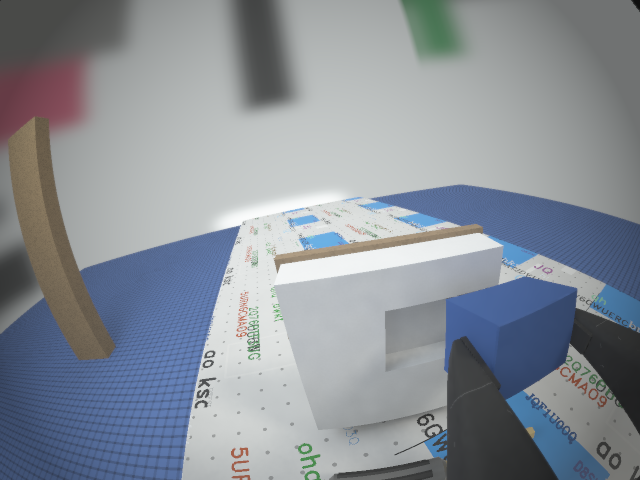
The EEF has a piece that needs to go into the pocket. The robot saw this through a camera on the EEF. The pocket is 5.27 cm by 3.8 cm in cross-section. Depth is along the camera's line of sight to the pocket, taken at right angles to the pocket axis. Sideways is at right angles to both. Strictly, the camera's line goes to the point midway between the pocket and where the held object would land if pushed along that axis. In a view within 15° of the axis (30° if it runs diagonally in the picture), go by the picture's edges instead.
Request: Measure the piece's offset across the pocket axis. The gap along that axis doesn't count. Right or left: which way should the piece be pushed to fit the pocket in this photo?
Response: It should be pushed to the left.
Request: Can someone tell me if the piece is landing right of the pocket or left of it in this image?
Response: It's landing right of it.
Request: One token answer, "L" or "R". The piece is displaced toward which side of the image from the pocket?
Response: R
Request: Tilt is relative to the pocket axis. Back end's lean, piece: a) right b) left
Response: a
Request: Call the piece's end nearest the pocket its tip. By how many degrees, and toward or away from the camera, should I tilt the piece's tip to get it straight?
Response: 10.1 degrees, toward the camera.
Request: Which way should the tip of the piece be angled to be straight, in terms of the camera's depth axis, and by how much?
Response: Toward the camera, 10.1°
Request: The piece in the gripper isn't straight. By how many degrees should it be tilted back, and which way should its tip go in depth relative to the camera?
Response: 10.1°, tip toward the camera
